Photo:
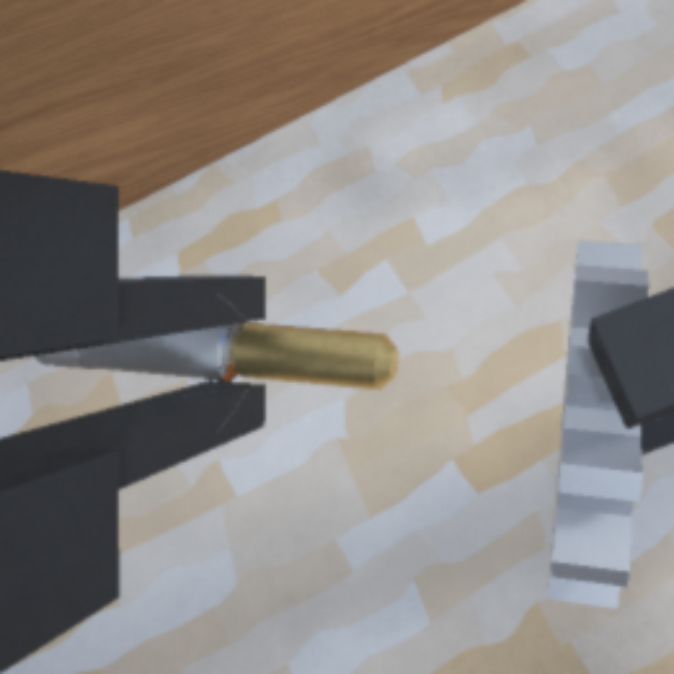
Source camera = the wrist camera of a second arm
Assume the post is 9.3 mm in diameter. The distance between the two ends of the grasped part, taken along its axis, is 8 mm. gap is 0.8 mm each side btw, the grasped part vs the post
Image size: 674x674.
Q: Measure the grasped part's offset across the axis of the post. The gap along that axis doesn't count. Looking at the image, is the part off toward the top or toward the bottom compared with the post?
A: It's off toward the bottom of the image.
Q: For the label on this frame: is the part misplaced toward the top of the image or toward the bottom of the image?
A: Bottom
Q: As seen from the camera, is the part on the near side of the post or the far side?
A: near
